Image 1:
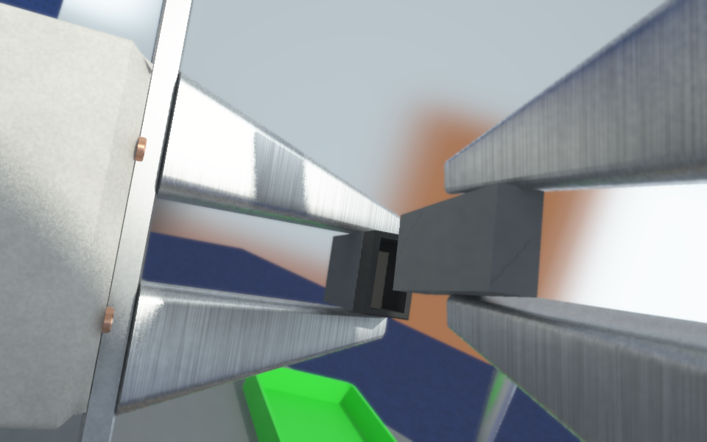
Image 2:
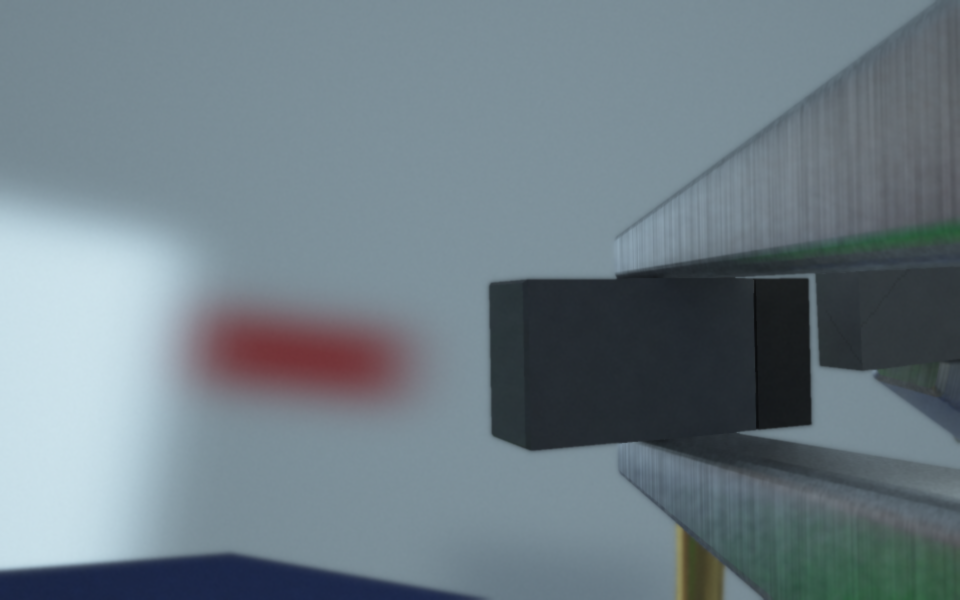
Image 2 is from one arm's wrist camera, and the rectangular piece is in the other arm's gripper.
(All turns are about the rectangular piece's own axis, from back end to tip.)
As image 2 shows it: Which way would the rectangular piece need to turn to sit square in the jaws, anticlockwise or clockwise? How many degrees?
10° clockwise
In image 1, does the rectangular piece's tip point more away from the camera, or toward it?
away
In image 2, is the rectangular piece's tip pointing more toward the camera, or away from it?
toward
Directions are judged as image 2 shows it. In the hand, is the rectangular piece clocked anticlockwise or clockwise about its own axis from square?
anticlockwise
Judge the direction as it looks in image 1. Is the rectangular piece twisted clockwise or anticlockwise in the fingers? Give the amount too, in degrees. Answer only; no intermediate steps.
10° clockwise
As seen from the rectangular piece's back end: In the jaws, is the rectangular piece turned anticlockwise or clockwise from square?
clockwise
